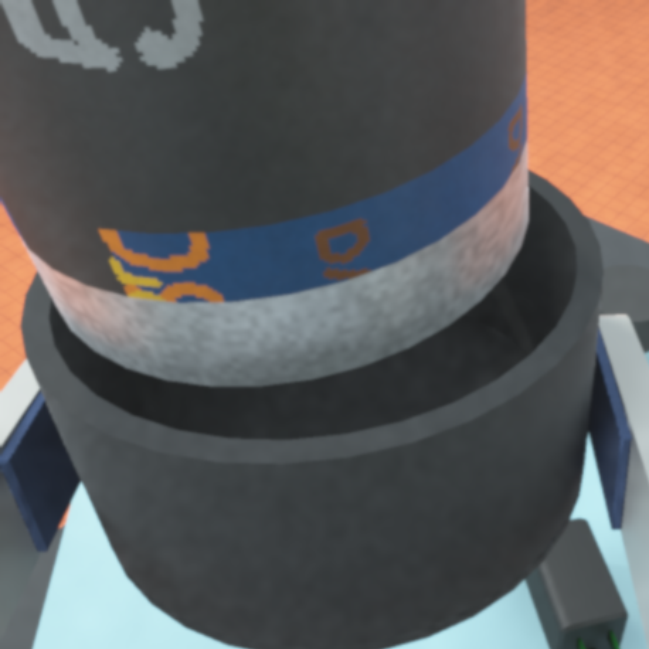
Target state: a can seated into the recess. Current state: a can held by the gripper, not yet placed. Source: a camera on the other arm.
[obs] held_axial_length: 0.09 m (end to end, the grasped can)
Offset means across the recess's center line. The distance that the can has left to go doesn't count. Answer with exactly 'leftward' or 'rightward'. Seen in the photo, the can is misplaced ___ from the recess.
leftward

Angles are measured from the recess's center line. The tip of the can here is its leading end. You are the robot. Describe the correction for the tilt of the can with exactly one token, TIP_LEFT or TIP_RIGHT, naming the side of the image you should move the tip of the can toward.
TIP_LEFT

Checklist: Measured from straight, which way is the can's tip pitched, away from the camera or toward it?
The tip is pitched 5° away from the camera.

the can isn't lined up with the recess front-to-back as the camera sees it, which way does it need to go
forward, toward the camera
